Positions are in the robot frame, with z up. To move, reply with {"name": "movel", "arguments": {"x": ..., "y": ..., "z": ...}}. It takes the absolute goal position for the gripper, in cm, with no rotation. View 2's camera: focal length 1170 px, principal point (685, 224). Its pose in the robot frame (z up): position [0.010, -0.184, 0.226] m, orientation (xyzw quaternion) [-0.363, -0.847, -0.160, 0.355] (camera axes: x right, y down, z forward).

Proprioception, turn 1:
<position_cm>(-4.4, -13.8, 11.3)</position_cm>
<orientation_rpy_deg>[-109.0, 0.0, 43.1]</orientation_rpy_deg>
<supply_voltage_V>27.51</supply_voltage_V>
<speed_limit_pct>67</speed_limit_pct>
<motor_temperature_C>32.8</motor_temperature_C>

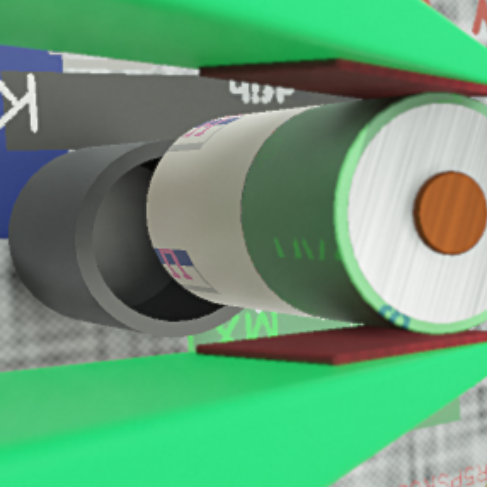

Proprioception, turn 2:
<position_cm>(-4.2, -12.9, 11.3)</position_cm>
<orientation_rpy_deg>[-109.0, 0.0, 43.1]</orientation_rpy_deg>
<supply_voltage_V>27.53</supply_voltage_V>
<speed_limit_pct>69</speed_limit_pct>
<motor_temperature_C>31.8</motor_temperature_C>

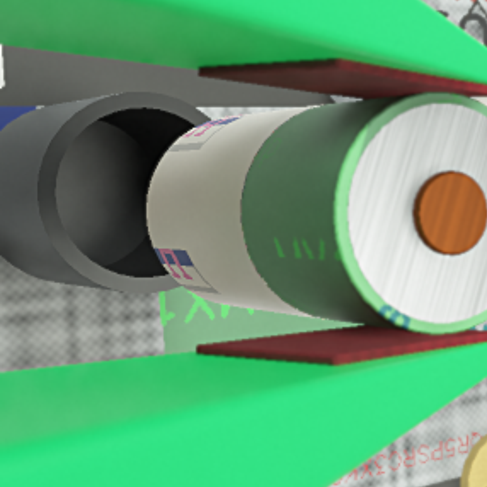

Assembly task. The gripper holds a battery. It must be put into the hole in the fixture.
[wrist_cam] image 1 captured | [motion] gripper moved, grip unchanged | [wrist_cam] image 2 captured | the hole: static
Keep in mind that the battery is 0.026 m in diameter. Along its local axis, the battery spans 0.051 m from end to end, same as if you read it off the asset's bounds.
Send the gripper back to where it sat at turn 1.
{"name": "movel", "arguments": {"x": -4.4, "y": -13.8, "z": 11.3}}

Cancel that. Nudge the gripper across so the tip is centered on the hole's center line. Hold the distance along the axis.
{"name": "movel", "arguments": {"x": -4.5, "y": -13.0, "z": 11.3}}
